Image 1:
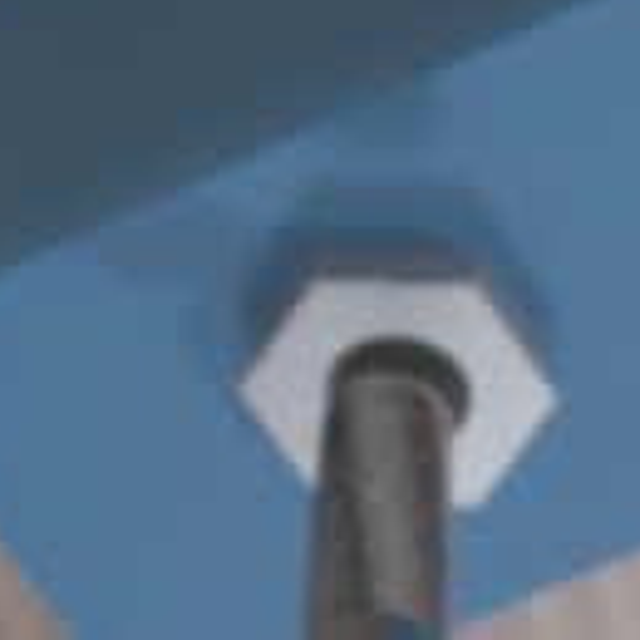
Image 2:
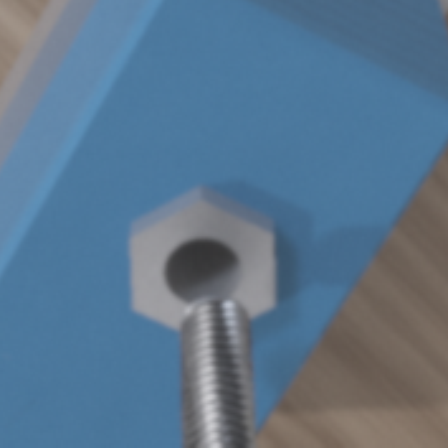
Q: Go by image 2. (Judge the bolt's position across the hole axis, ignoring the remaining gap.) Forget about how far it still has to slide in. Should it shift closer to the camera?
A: Yes
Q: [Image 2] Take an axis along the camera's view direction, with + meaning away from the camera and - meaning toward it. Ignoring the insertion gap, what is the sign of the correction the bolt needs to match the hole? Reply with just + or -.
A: -
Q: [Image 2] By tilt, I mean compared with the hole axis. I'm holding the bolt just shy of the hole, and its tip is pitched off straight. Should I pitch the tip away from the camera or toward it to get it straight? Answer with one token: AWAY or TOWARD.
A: AWAY
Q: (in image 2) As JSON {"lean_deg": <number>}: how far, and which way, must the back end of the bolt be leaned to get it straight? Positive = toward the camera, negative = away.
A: {"lean_deg": 9}
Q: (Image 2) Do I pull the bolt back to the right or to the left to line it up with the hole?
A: left
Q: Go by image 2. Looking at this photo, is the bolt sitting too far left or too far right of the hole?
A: It's sitting too far right.
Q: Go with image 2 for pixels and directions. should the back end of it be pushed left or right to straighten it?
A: left
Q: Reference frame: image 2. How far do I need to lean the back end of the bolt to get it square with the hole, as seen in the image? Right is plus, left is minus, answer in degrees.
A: -2°
